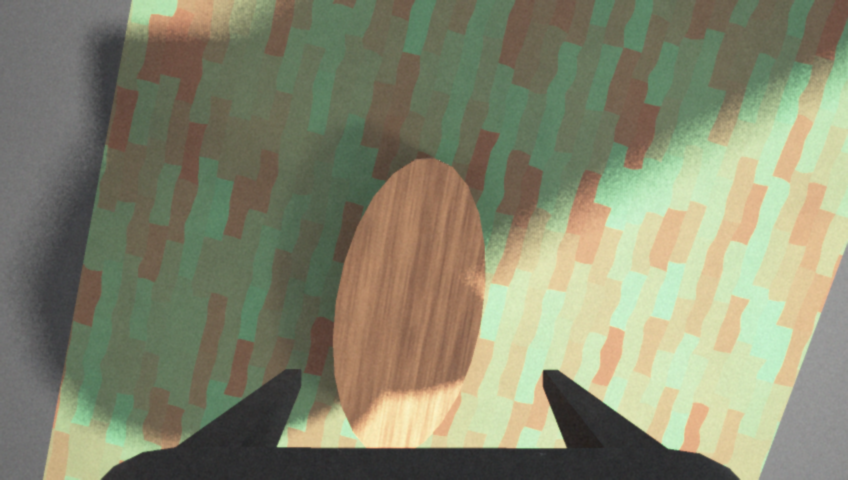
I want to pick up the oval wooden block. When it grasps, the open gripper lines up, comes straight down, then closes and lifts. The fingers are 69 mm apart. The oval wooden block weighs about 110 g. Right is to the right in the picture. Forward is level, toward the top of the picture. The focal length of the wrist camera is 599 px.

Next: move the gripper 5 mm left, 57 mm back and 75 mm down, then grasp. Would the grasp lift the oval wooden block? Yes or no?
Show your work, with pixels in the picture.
Open fingertips: (329, 438) and (491, 439)
Their height above the table: 23 mm
Way in: clear.
The fingers overlap it by 11 mm from their tips.
They only catch its edge, so the first finger pushes it aside.
Answer: No
